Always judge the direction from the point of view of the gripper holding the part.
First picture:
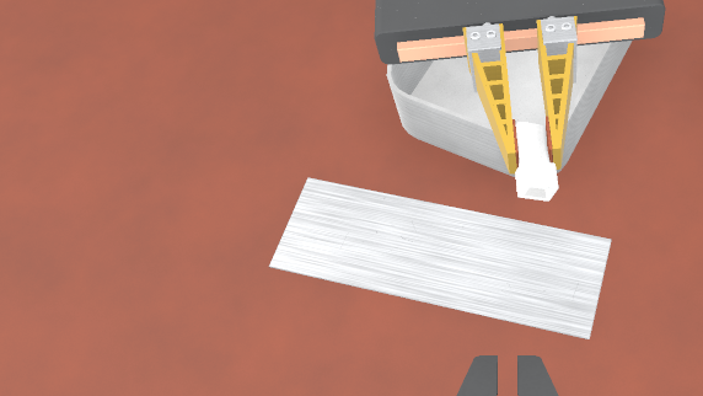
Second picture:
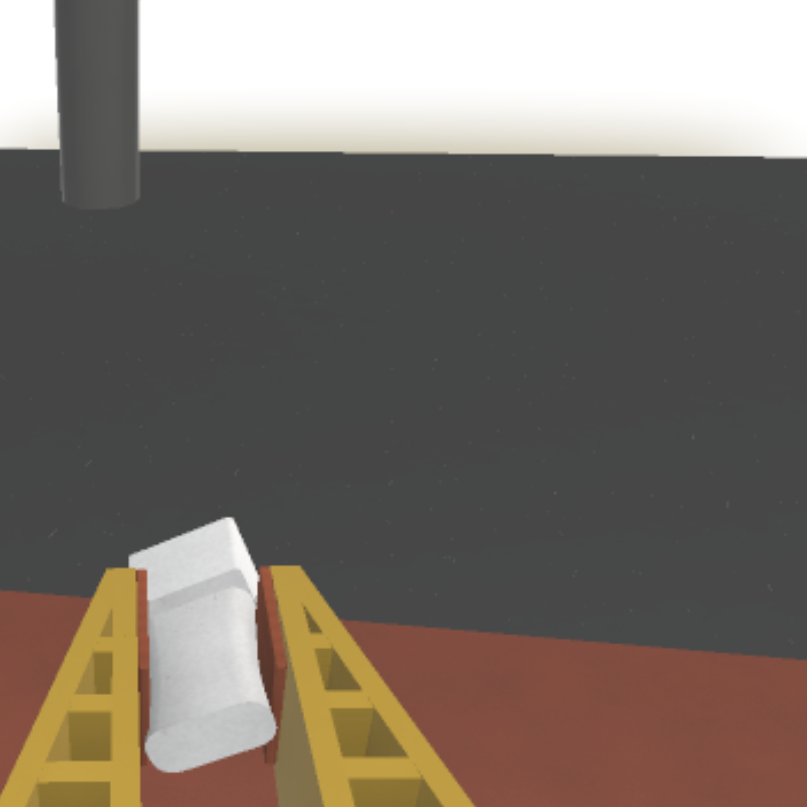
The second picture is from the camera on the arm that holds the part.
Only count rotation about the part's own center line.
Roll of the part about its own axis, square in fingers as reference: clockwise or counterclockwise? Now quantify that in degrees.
24° counterclockwise

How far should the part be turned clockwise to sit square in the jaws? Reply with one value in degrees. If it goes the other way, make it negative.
24
